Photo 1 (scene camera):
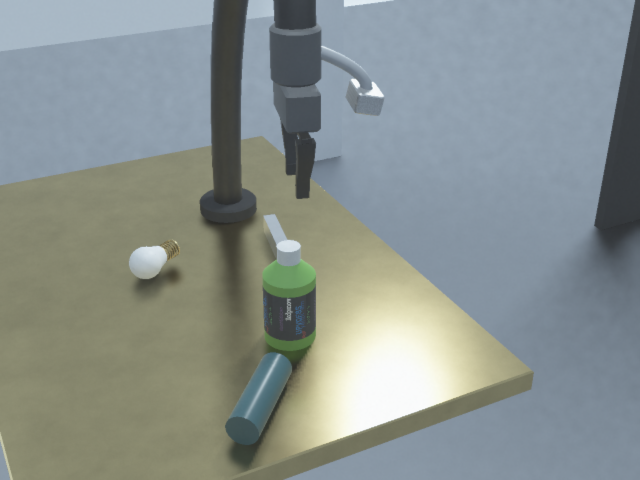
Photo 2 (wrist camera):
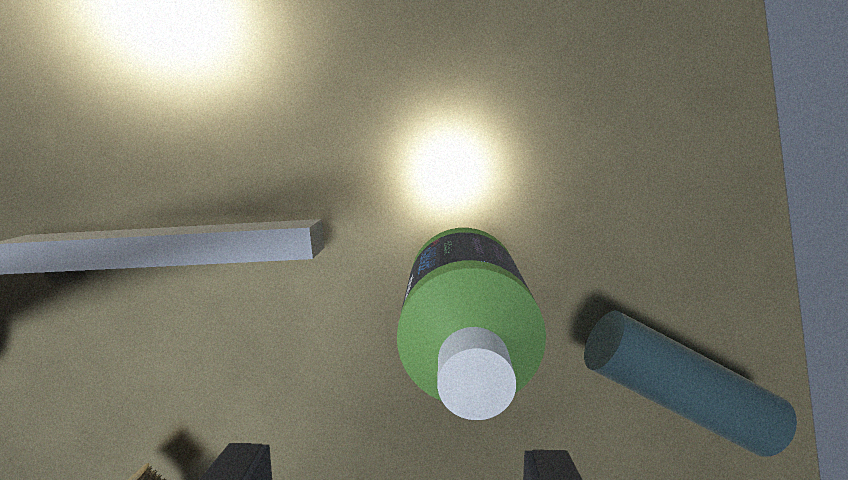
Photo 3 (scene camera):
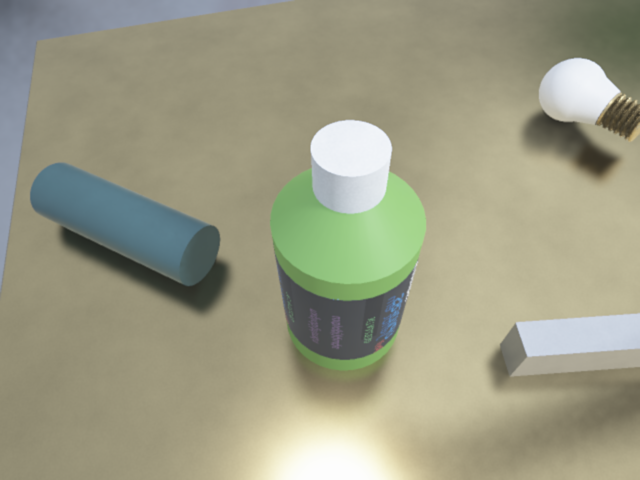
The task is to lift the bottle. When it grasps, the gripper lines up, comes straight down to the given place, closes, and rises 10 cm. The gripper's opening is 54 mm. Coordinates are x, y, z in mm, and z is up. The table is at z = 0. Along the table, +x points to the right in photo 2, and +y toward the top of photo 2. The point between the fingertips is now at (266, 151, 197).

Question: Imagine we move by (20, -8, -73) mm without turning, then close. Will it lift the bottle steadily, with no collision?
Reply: Yes.

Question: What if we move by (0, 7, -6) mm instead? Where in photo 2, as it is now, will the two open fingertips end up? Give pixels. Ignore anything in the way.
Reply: (279, 426) and (519, 431)

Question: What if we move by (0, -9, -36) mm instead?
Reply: (317, 415) and (501, 418)

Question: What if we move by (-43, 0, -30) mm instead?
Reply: (158, 395) and (348, 399)

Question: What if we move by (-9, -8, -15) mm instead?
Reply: (261, 461) and (476, 466)

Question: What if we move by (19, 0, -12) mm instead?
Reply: (366, 440) and (593, 445)
